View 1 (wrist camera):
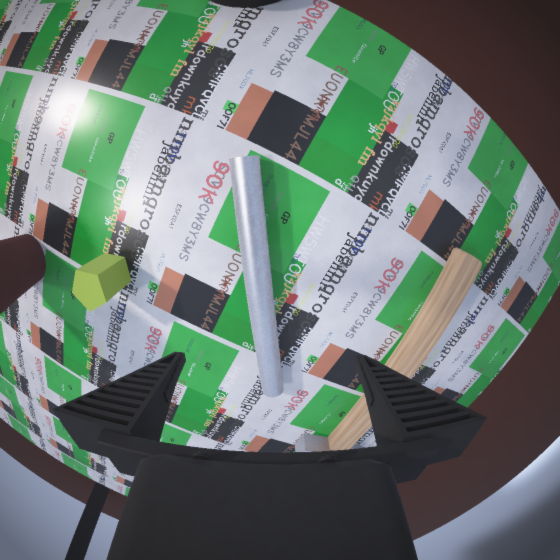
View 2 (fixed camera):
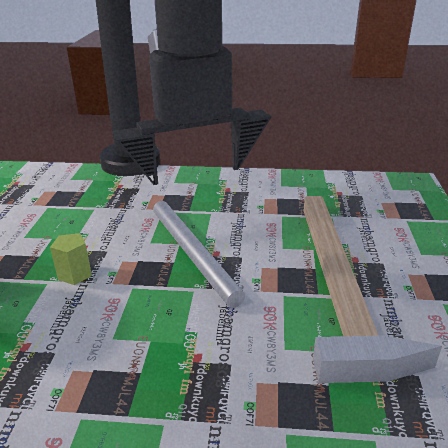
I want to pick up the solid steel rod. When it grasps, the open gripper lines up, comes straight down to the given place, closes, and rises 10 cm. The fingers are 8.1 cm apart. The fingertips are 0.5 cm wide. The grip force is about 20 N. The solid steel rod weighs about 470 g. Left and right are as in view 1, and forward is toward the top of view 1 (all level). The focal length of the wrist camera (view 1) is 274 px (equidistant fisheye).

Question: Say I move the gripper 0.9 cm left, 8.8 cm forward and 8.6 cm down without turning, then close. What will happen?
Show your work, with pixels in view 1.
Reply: Open fingertips: (199, 166) and (319, 166)
Their height above the table: 0.6 cm
Way in: clear.
The fingers overlap it by 1.4 cm from their tips.
Width at the pads: 1.9 cm
Once gripped, the pads press on it head-on.
Weight: about 470 g
Center of mass: (259, 294), 9.3 cm horizontally from the middle of where it's gripped
That's more twist than the pads can resist.
Answer: It swings in the fingers, since they grip too far from its center of mass.

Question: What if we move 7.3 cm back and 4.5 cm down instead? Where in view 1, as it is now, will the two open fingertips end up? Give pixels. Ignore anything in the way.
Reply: (219, 395) and (326, 396)

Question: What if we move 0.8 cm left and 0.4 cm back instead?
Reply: (171, 361) and (336, 366)
